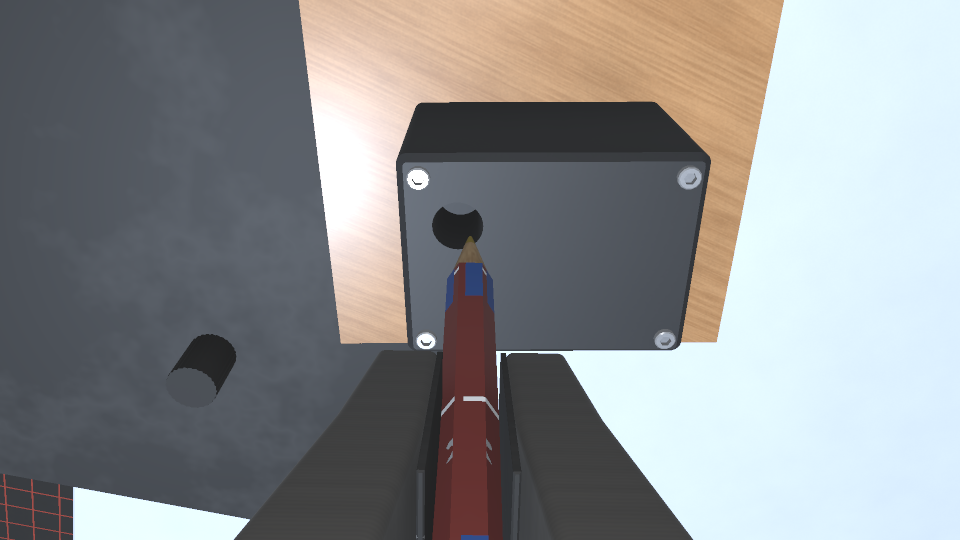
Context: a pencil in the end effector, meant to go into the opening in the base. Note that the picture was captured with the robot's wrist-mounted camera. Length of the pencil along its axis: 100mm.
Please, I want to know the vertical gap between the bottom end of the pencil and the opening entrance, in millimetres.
6.2 mm
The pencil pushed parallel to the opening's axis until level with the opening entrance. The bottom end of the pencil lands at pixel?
(470, 227)
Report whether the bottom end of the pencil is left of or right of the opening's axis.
Right
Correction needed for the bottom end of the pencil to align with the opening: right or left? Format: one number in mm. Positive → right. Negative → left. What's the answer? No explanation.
-3.3
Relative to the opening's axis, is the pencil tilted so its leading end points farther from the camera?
No
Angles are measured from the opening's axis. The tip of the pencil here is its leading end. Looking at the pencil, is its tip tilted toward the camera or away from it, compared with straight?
toward
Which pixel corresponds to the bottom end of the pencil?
(470, 237)
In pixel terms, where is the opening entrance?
(457, 226)
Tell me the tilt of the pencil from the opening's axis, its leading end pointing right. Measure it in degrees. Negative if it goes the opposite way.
-0.9
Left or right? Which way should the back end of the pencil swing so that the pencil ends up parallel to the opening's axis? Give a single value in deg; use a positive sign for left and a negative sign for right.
0.9
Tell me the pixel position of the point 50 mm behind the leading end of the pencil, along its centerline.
(469, 381)
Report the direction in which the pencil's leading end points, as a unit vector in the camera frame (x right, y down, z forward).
[-0.01, -0.54, 0.84]
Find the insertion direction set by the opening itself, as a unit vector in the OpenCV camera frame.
[0.00, -0.46, 0.89]
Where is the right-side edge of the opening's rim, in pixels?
(483, 227)
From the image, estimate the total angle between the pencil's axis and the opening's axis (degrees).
5.5°
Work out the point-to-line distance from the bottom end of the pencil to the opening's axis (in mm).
3.3 mm
